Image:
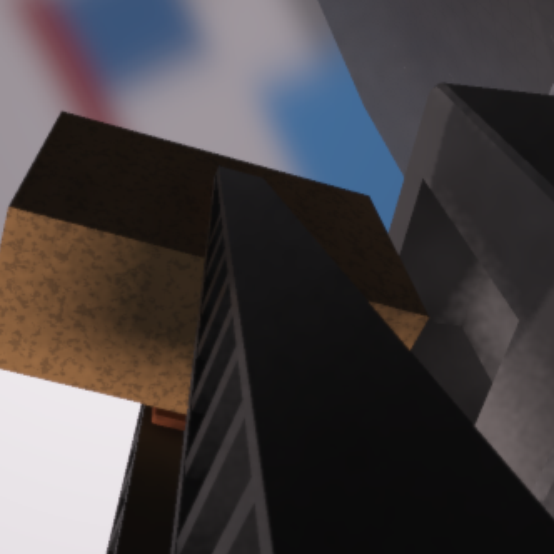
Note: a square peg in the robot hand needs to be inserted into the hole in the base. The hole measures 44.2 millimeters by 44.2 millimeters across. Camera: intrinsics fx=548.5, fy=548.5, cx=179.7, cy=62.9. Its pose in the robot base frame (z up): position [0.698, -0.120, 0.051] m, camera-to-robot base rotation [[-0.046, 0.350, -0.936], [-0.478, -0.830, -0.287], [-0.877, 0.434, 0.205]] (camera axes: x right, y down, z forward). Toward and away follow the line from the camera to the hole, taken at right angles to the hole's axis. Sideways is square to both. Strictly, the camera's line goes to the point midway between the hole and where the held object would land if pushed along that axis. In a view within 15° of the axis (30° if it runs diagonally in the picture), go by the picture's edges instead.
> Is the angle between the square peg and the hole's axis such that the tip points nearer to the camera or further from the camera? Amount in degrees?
7.3° further
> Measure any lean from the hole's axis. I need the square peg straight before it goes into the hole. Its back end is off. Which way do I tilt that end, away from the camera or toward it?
Away from the camera.
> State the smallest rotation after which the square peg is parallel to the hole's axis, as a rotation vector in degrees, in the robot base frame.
[10, 0, 0]
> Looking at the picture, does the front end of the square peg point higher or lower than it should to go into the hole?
lower
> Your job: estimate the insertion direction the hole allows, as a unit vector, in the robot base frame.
[0.00, -0.57, -0.82]
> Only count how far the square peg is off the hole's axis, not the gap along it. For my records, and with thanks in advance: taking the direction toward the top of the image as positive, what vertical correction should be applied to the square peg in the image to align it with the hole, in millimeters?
+0.7 mm
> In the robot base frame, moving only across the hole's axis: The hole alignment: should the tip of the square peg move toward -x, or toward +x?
+x
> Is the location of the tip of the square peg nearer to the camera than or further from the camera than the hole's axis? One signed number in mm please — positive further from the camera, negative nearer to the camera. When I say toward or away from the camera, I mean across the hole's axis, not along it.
+5.2
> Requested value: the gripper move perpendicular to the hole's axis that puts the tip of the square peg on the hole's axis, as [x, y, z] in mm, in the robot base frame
[3.3, 3.3, -2.3]
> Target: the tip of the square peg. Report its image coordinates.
(359, 313)
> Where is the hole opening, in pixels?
(433, 318)
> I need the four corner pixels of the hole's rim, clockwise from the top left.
(422, 177), (519, 320), (446, 491), (380, 316)
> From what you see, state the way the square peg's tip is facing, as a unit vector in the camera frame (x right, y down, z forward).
[0.96, 0.27, 0.06]
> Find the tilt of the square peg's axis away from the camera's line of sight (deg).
64.0
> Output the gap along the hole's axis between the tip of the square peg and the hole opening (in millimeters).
14.6
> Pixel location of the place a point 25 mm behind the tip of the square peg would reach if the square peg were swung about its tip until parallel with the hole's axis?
(251, 300)
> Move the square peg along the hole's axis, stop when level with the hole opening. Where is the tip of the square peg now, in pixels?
(423, 320)
